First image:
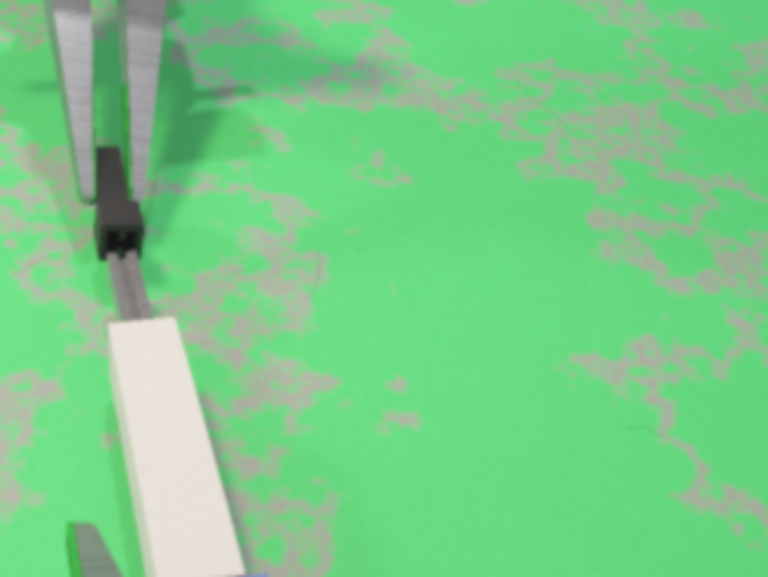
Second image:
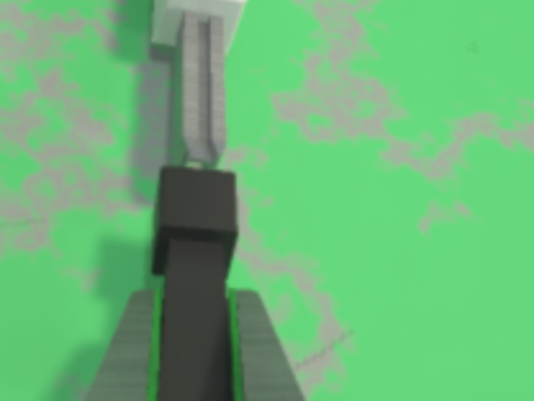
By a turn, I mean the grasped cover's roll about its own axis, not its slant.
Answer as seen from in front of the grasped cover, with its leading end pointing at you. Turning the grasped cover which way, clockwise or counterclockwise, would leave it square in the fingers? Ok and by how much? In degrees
clockwise, 8°
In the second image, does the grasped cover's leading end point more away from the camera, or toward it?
away
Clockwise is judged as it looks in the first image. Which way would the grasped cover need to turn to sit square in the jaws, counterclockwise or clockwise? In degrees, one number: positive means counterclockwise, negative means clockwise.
-8
